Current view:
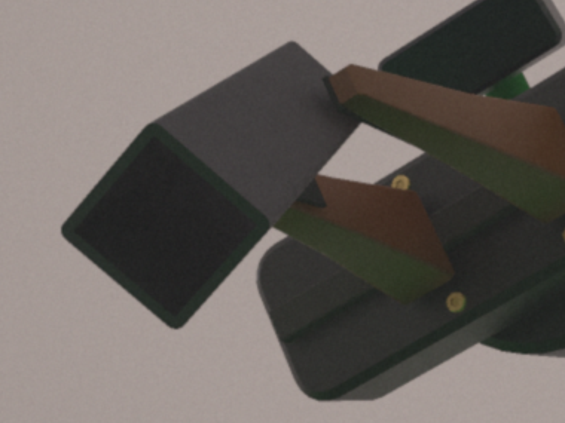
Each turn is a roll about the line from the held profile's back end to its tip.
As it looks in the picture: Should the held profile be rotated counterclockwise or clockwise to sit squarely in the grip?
Clockwise

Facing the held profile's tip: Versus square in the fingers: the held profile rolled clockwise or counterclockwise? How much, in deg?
Counterclockwise, 16°

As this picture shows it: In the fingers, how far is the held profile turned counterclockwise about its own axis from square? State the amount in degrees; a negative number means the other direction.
16
